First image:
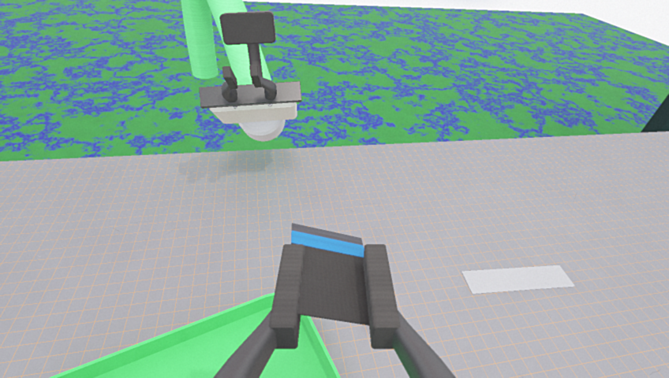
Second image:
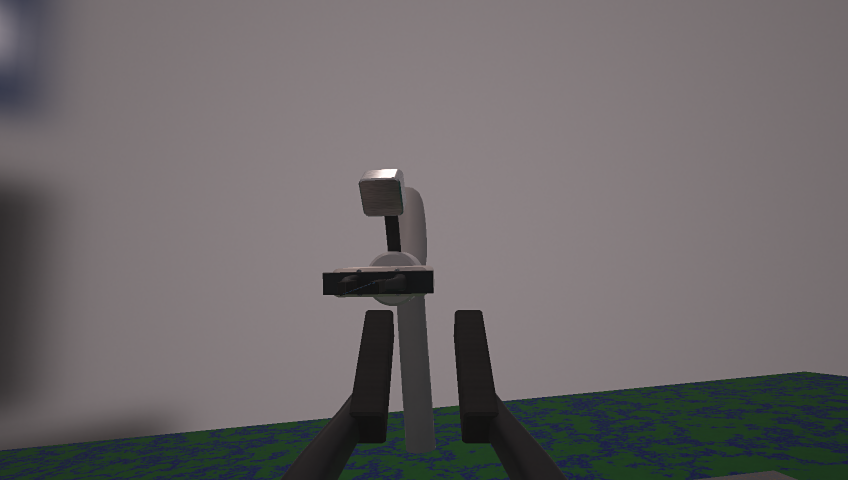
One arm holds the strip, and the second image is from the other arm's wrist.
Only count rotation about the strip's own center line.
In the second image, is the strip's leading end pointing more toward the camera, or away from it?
toward
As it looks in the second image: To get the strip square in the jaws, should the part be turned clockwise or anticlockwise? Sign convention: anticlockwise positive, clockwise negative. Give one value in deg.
-18.7
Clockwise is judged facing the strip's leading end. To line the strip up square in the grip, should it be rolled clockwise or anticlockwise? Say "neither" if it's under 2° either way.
clockwise
